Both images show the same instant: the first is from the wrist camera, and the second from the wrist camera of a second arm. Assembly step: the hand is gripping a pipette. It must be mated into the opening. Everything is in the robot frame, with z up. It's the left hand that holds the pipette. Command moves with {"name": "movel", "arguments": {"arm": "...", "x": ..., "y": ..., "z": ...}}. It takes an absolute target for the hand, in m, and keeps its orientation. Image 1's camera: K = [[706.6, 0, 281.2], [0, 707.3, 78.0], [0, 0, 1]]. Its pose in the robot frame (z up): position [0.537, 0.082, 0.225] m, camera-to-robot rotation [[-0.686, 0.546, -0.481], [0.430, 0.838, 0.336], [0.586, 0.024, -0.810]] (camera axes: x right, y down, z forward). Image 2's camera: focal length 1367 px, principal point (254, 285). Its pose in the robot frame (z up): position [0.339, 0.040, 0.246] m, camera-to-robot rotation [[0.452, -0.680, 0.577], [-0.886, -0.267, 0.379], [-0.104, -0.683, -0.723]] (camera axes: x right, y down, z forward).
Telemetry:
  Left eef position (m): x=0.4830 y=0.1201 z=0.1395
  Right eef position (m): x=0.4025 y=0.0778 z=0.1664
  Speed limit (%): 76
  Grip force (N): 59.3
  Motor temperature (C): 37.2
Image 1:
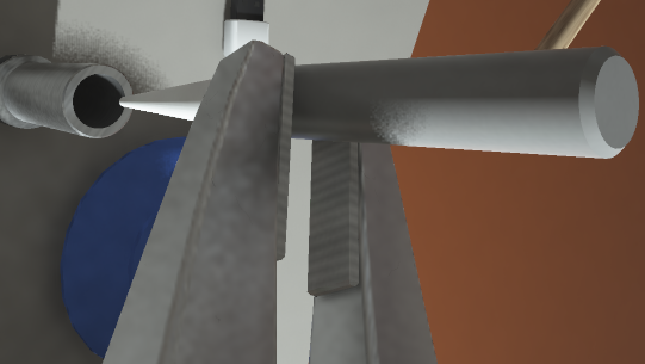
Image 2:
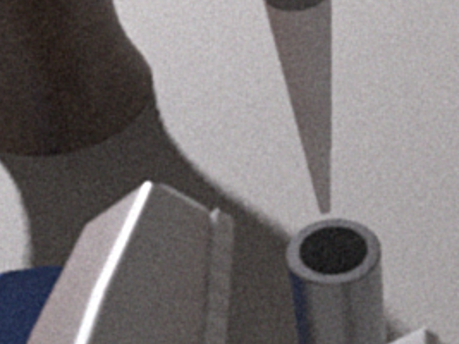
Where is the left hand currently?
x=0.4830 y=0.1201 z=0.1395
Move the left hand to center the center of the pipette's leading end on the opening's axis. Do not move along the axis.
{"name": "movel", "arguments": {"arm": "left", "x": 0.4842, "y": 0.1198, "z": 0.1395}}
